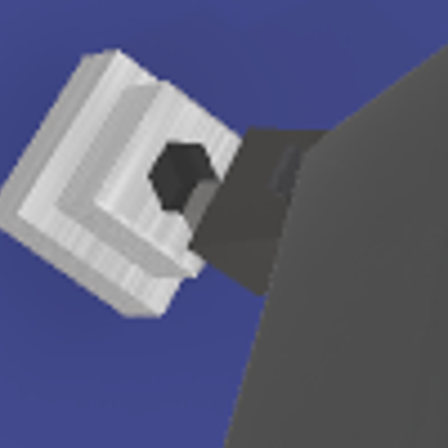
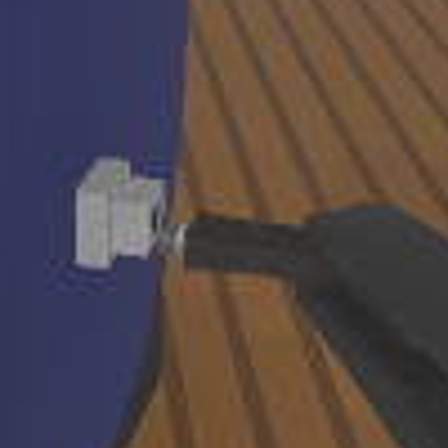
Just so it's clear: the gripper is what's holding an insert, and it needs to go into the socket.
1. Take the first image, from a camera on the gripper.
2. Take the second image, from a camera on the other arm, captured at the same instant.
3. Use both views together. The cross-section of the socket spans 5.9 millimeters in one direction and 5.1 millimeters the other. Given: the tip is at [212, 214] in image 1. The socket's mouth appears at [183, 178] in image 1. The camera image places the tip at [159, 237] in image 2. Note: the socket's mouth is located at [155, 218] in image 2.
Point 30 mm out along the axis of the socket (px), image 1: [430, 152]
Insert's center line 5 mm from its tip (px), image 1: [248, 211]
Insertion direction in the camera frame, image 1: [-0.61, 0.10, 0.79]
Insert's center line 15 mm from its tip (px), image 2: [245, 247]
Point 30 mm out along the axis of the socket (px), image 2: [331, 238]
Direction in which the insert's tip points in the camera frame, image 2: [-0.95, -0.17, 0.27]
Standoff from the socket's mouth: 1 mm
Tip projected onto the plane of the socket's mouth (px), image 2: [153, 236]
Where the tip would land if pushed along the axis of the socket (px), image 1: [204, 214]
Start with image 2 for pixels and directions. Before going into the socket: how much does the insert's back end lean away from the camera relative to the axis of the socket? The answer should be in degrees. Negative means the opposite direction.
0
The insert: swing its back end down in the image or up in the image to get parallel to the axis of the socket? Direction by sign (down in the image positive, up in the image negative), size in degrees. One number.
0
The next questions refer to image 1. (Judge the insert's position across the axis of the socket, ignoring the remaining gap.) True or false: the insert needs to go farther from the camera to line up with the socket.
False
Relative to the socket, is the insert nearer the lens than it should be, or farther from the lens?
Farther
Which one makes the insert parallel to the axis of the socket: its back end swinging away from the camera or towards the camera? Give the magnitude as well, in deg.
0°
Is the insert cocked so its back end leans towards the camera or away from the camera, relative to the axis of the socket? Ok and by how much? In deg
0°
